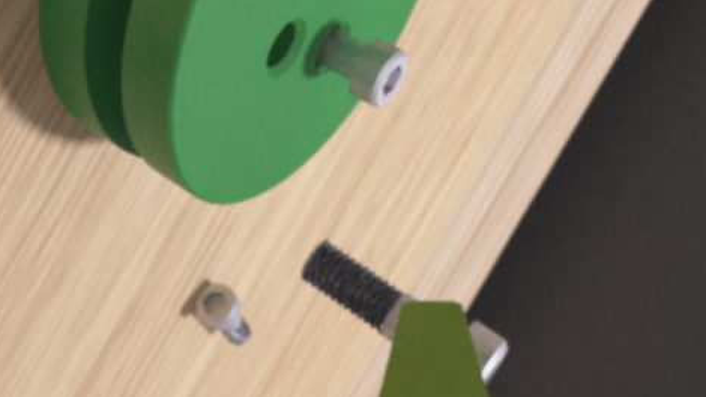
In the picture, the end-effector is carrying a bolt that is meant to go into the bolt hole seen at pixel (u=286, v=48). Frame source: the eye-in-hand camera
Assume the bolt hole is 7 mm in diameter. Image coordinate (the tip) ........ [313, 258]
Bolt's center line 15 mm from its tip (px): [416, 329]
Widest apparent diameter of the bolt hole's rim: 51 px
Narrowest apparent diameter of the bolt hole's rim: 21 px
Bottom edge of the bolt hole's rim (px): [273, 70]
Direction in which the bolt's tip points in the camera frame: [-0.80, -0.51, 0.31]
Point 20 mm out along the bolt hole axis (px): [410, 116]
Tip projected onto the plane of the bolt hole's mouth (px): [181, 174]

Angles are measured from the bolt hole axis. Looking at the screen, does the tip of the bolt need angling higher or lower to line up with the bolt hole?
Lower

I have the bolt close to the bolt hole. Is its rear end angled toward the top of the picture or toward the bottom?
Bottom

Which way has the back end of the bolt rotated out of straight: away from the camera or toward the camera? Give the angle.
Away from the camera, 2°

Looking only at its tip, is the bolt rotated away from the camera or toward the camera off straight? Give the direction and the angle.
Toward the camera, 2°

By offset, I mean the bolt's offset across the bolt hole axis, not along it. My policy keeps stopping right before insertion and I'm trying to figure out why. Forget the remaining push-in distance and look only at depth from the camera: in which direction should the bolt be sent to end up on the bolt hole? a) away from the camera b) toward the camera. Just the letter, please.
a

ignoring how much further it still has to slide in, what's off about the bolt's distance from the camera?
it's too close
